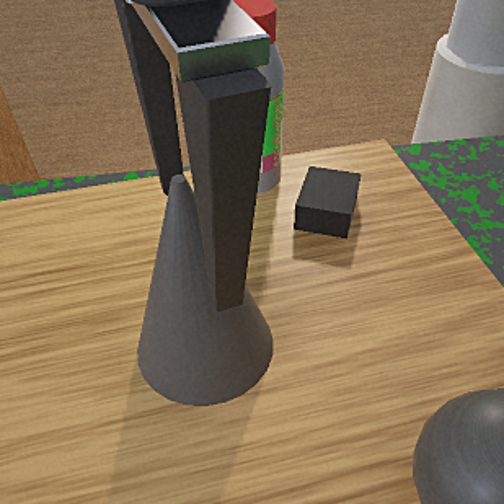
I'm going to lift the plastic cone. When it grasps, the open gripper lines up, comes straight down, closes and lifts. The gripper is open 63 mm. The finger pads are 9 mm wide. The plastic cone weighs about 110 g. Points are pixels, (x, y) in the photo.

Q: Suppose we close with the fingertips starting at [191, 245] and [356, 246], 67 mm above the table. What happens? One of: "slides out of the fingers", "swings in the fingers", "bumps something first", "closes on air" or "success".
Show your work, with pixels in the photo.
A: Way in: a finger hits the plastic cone at [178, 184].
Answer: bumps something first
